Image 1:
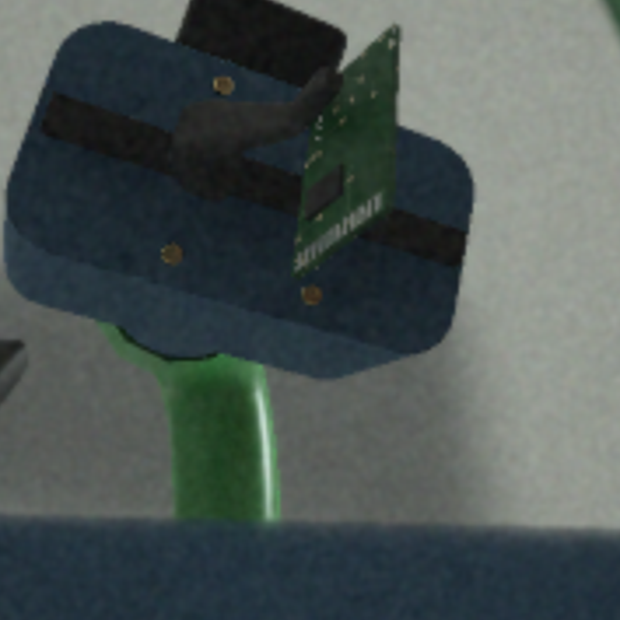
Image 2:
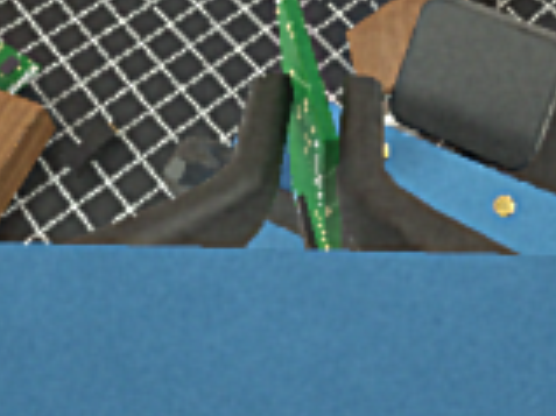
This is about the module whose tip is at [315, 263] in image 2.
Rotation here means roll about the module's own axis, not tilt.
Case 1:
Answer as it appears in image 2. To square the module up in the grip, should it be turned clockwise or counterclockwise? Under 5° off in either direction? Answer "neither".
clockwise

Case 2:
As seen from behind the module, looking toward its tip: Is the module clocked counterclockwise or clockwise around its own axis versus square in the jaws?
counterclockwise

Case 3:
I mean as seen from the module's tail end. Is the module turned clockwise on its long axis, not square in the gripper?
no
